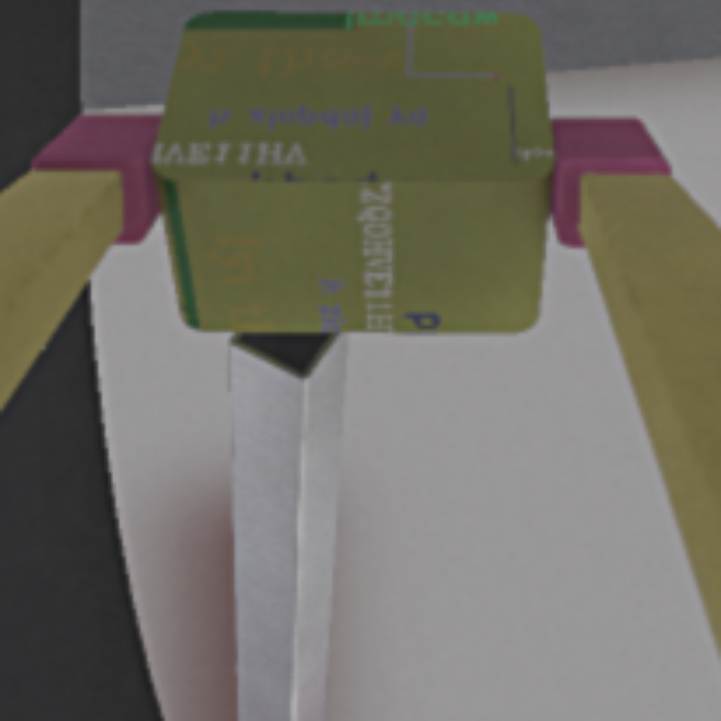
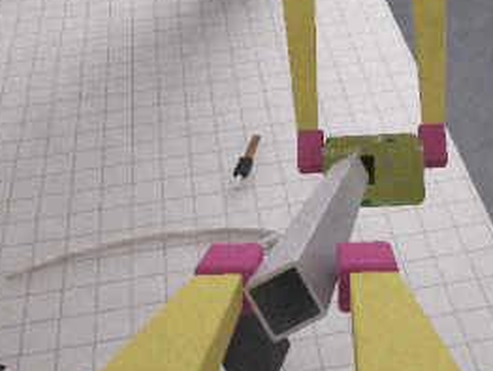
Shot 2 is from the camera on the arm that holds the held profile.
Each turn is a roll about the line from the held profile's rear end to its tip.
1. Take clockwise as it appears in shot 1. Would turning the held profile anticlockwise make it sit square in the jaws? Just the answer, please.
yes

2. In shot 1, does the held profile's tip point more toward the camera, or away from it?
toward
